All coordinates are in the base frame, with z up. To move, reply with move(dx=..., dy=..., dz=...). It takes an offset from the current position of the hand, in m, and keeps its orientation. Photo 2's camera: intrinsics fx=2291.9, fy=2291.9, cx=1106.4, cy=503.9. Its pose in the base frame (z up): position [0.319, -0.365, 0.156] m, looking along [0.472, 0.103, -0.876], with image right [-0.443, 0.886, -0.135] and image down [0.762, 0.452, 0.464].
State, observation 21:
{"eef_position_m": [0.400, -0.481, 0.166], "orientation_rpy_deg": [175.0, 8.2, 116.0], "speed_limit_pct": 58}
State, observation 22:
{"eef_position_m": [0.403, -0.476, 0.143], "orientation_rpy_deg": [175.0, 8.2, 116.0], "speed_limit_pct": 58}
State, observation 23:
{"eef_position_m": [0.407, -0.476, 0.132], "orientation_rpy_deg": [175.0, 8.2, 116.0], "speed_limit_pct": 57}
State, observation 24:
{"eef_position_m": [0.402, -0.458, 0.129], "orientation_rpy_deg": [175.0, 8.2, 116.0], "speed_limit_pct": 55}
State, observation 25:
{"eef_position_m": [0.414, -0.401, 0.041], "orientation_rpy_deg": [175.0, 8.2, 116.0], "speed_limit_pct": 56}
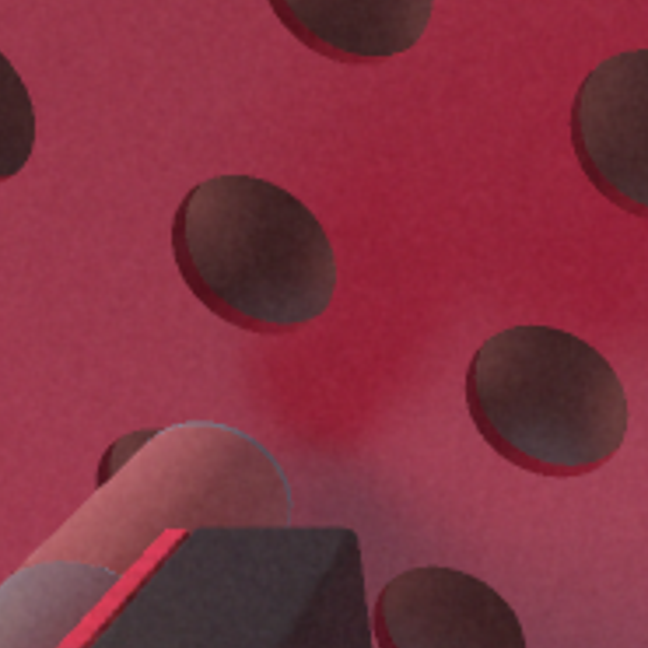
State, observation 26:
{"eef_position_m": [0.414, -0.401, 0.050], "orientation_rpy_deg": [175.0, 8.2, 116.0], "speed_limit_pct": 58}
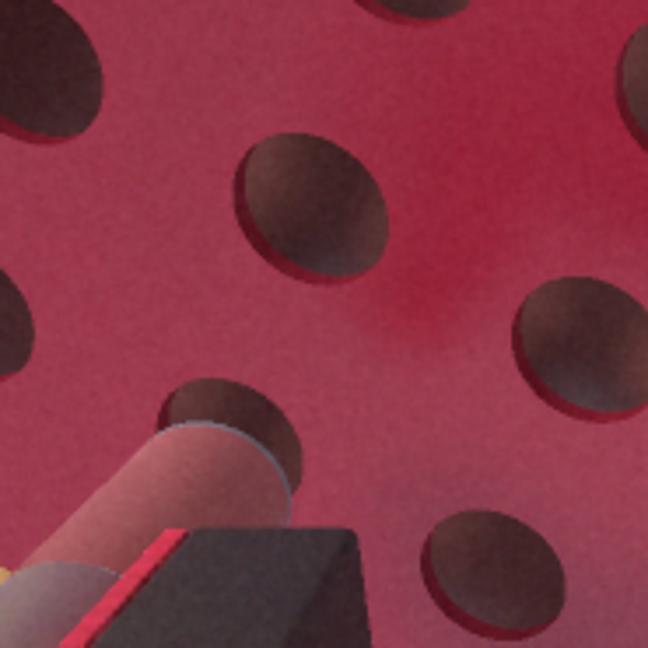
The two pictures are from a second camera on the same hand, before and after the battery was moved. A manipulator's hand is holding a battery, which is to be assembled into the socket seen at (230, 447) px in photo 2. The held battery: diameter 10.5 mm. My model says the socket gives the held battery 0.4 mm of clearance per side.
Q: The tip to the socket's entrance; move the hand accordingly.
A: move(dx=0.008, dy=-0.005, dz=-0.016)
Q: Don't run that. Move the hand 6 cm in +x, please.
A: move(dx=0.060, dy=0.000, dz=0.000)
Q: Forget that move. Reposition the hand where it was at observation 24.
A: move(dx=-0.012, dy=-0.057, dz=0.079)
